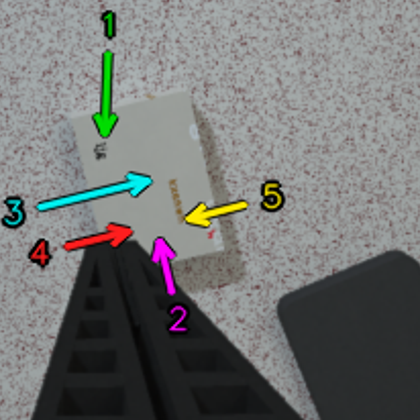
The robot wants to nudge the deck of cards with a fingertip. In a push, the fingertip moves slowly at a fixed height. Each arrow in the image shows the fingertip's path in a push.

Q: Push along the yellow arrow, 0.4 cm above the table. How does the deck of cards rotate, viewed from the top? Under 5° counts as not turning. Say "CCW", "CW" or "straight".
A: CW
